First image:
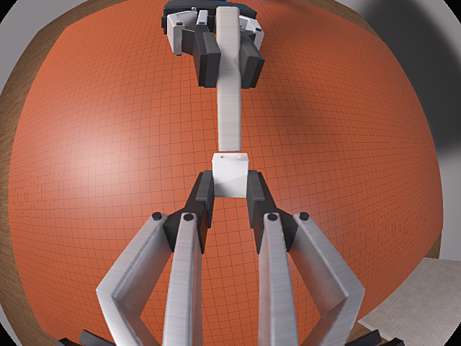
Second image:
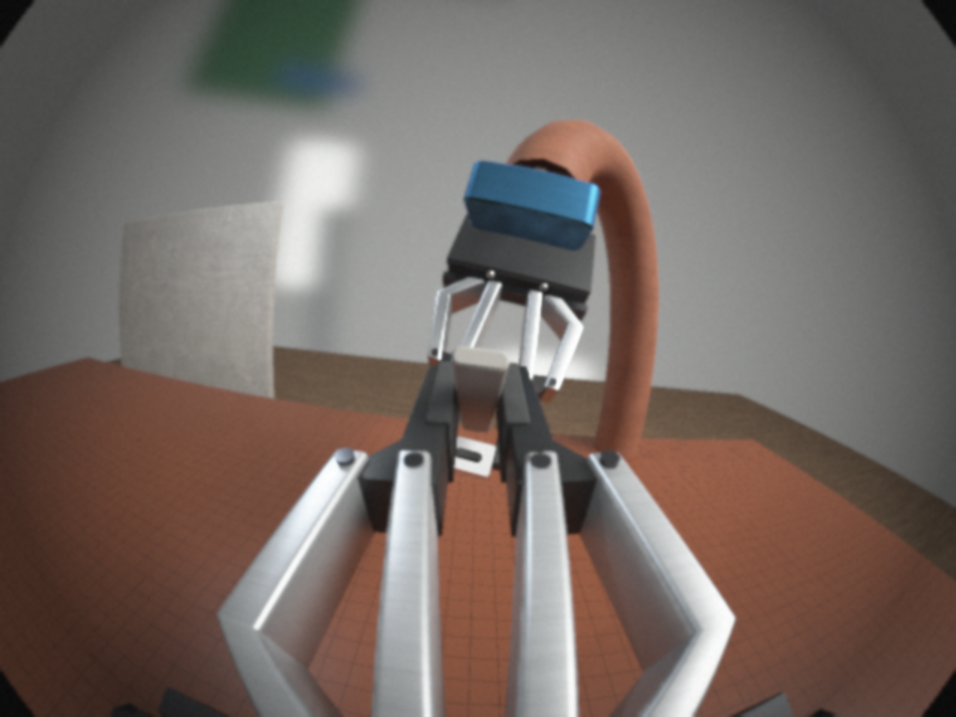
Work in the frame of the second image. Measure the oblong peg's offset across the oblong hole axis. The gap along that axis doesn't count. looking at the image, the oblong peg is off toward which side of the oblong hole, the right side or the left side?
the right side
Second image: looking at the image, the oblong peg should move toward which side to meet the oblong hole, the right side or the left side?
the left side
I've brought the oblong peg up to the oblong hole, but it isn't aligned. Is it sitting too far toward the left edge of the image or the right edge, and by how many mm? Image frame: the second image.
The right edge, 3.4 mm
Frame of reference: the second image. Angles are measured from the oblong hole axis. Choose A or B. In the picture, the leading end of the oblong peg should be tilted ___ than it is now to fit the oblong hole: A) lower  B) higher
A
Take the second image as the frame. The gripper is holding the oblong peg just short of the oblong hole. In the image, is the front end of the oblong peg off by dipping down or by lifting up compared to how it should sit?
up
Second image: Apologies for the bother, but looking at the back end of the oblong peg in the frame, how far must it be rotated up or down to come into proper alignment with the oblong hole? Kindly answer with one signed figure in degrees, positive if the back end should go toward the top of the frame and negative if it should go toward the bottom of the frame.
+4°
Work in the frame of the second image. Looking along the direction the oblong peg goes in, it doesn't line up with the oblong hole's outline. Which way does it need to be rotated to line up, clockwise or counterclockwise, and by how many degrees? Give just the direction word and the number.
clockwise 8
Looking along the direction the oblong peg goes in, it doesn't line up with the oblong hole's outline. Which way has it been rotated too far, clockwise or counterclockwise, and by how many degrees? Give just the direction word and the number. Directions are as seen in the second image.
counterclockwise 8
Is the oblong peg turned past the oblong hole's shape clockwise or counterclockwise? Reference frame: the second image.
counterclockwise
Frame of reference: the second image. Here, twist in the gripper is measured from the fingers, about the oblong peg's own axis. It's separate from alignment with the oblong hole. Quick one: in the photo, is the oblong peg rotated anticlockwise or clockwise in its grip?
It's rotated clockwise in its grip.
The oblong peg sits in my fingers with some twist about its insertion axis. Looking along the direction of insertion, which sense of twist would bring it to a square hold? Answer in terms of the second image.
Counterclockwise
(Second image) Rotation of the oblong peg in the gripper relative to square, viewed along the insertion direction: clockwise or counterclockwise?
Clockwise
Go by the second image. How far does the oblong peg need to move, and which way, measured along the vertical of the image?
11.8 mm toward the bottom
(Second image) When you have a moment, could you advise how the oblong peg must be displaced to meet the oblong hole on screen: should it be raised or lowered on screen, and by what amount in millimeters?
Lowered, 11.8 mm
